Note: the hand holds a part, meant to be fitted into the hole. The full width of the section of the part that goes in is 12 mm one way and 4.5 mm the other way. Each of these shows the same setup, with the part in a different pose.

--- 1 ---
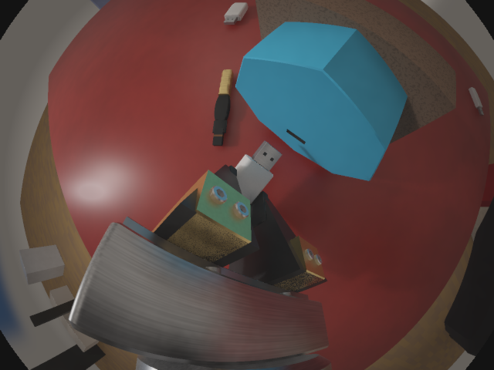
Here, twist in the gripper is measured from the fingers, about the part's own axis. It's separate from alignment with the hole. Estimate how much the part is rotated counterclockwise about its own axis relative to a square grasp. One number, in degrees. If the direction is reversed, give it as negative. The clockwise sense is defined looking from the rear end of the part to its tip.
-1
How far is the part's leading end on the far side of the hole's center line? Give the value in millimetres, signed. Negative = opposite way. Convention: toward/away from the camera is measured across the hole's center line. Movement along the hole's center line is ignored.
2.2
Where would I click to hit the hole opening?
(295, 136)
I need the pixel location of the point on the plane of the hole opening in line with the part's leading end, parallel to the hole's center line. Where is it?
(286, 131)

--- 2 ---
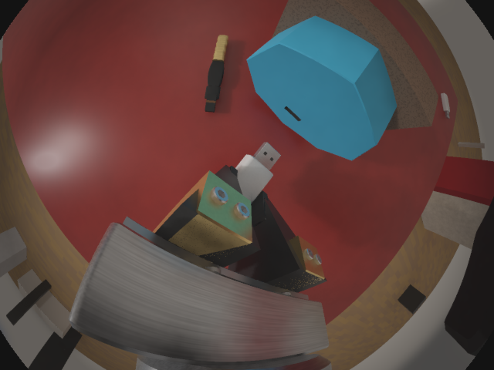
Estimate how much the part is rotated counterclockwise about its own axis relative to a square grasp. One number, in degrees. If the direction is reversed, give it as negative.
3
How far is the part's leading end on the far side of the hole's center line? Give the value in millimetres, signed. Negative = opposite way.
-0.3
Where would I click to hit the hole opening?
(292, 113)
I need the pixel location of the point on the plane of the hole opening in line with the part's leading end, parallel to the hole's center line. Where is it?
(298, 118)

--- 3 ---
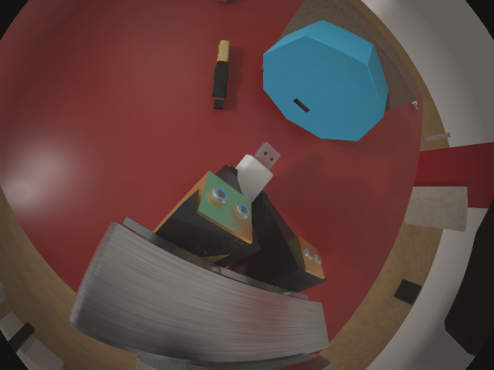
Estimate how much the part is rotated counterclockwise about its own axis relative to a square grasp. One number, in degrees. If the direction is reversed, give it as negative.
1
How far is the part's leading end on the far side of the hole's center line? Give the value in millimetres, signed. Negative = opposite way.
-0.1
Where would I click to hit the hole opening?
(301, 105)
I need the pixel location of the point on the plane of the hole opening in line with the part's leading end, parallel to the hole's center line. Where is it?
(301, 105)

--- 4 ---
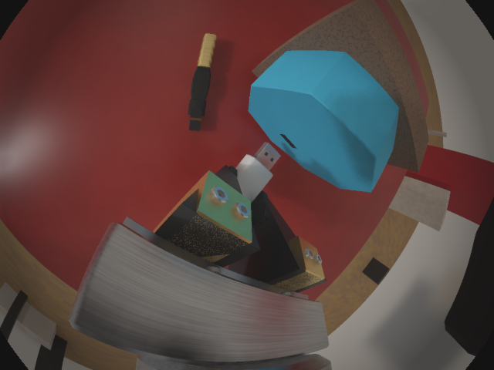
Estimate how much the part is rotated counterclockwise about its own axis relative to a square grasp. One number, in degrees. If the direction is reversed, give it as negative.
-6
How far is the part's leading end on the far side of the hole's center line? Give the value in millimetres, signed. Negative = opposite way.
0.5
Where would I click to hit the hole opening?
(288, 141)
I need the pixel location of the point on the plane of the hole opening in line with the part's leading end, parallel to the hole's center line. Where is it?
(282, 136)

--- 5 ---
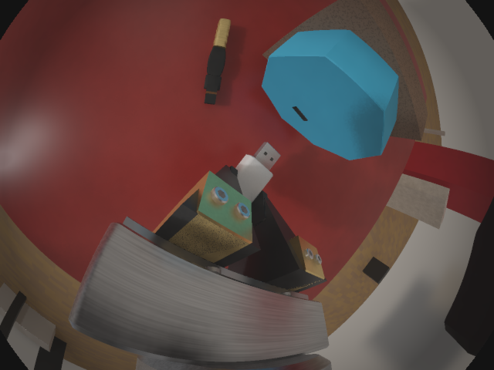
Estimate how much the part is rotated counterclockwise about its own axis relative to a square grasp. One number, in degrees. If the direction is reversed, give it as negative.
0
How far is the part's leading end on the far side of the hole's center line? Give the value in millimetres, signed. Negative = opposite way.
0.0
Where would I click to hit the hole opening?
(300, 113)
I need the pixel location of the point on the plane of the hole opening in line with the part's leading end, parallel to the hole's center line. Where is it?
(300, 113)

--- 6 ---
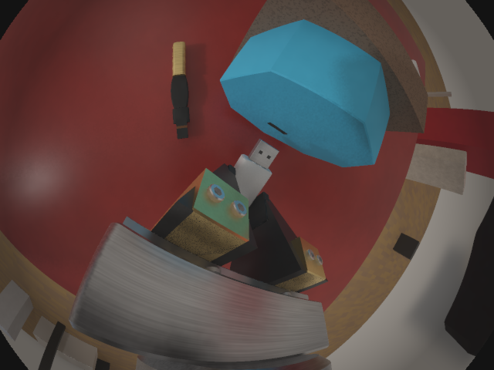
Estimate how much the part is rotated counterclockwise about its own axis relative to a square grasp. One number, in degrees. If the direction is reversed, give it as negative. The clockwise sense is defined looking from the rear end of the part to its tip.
2
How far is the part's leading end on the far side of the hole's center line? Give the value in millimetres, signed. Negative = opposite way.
-3.0
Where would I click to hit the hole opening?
(277, 128)
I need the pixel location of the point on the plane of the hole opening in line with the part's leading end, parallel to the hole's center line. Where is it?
(278, 127)

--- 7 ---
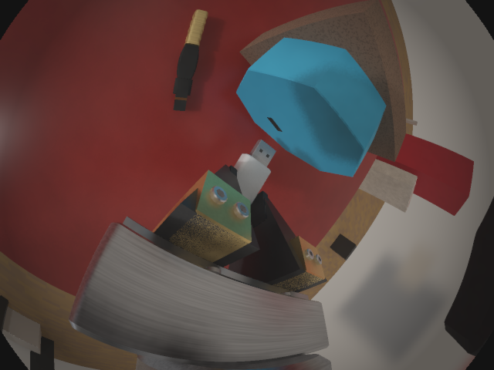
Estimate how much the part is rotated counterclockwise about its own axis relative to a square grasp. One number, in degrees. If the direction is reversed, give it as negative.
0
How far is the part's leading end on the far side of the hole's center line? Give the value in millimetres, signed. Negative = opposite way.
0.9
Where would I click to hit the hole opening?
(274, 124)
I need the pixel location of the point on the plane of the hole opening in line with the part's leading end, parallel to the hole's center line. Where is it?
(280, 129)

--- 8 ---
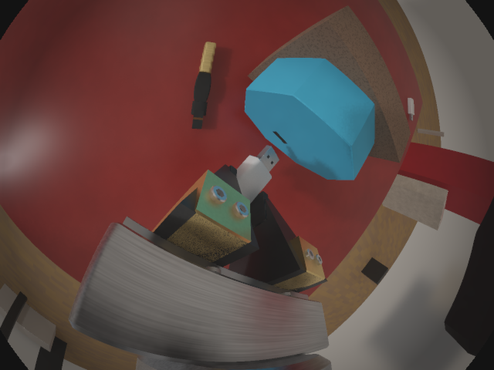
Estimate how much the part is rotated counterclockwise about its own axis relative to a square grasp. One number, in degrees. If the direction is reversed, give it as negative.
-15
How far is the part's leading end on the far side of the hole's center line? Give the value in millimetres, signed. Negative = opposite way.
-6.8
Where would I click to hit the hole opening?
(280, 137)
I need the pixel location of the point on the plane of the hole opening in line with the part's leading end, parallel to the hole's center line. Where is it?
(285, 137)
